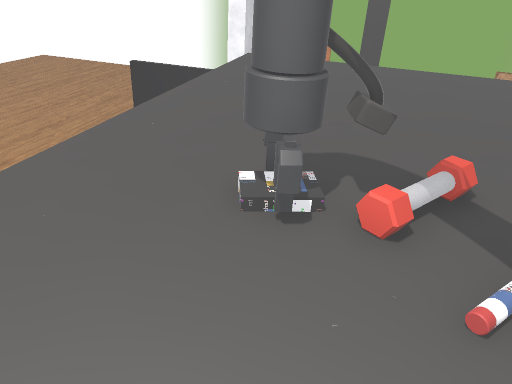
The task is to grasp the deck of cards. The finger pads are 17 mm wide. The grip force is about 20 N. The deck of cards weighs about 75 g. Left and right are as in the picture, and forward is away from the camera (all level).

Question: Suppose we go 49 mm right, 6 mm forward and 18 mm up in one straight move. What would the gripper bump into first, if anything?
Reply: Nothing
